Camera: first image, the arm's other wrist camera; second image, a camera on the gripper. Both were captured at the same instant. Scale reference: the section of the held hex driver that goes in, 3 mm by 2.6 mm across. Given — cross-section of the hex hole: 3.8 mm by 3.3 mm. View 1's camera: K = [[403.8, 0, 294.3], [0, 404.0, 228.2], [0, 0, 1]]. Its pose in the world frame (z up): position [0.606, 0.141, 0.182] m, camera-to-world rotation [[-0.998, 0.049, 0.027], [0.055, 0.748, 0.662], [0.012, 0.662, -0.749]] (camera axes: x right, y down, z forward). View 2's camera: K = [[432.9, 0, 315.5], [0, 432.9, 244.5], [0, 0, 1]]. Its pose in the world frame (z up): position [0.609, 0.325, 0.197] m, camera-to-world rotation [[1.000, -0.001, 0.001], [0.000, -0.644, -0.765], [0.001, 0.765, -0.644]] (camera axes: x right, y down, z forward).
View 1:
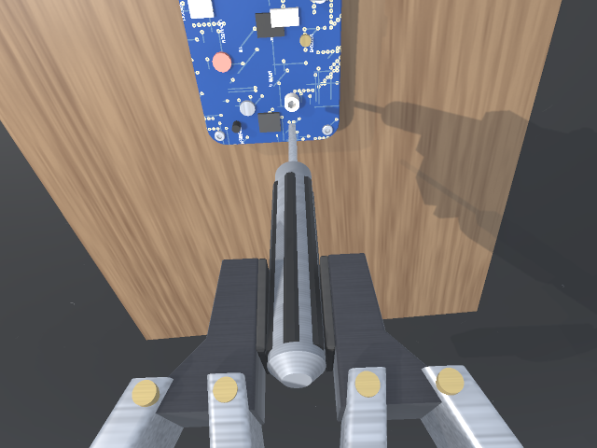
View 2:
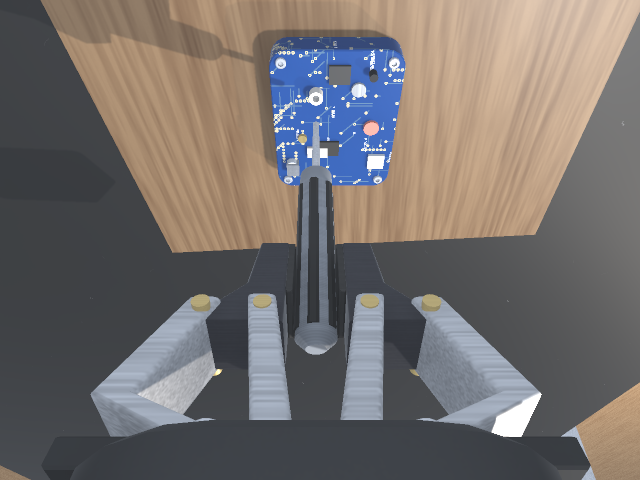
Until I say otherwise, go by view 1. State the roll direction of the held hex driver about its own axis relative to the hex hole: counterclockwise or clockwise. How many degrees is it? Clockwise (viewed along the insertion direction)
Hard to tell from this view: probably between 18 degrees clockwise and 17 degrees counterclockwise. A closer look or another angle would help.

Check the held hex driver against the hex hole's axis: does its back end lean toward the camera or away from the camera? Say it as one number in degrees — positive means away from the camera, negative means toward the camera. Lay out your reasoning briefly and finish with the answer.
If it were straight, the held hex driver would be seen about 27° from end-on
It's seen about 27° from end-on
Its back end leans 27 - 27 = 0°
=> 0
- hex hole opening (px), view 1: (291,104)
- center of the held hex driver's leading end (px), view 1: (292,126)
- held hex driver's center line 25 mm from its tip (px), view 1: (292,160)
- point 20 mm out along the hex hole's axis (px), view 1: (292,126)
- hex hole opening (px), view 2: (316,99)
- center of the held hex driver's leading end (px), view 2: (316,123)
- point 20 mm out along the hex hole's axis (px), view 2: (316,124)
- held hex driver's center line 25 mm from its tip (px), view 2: (316,161)
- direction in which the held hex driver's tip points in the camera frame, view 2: [0.00, -0.76, 0.64]
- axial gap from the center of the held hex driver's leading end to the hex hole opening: 19.5 mm
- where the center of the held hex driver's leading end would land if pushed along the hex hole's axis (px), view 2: (315,99)
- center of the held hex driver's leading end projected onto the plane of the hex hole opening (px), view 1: (292,104)
